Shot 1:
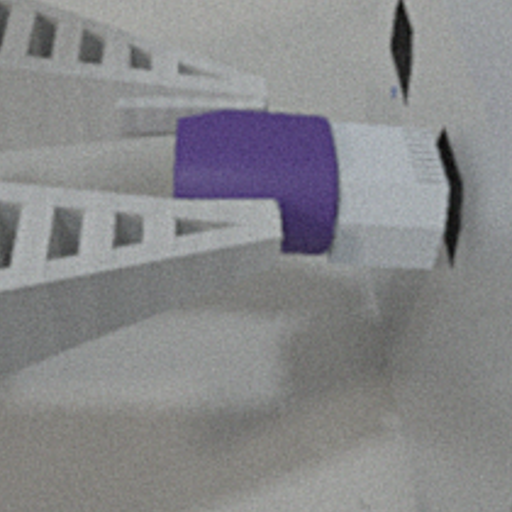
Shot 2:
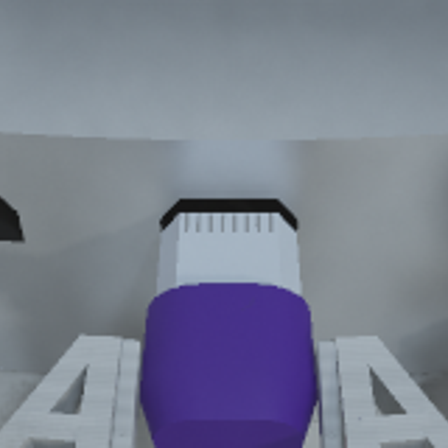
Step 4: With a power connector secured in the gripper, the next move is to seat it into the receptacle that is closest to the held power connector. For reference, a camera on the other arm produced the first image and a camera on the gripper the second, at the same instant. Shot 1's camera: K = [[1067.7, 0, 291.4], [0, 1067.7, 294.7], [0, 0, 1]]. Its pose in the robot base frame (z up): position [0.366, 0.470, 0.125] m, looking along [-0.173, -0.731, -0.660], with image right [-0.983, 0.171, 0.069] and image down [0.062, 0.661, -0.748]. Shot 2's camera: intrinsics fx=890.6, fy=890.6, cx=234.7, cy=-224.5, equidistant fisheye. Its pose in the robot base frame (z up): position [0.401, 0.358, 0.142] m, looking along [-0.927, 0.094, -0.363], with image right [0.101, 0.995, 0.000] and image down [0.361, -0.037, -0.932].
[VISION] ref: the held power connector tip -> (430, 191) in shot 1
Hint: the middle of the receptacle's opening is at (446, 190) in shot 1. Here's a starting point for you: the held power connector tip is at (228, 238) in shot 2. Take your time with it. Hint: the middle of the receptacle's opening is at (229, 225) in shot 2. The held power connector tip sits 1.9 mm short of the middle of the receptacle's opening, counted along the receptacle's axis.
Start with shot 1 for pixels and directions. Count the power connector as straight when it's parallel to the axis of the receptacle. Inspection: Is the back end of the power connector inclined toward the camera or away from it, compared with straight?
The back end is inclined 2° toward the camera.
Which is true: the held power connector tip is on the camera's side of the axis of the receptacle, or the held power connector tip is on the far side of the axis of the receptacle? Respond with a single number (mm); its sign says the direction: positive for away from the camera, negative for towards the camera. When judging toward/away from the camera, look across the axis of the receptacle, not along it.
0.2
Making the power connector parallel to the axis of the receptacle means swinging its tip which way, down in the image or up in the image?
Up
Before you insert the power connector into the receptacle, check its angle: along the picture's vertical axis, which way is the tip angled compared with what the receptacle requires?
Down
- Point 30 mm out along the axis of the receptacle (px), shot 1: (210, 186)
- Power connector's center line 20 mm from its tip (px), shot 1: (275, 181)
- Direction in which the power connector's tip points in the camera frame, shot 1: [0.99, 0.05, 0.14]
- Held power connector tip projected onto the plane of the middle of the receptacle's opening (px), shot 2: (228, 227)
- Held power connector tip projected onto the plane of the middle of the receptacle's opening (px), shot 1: (445, 192)
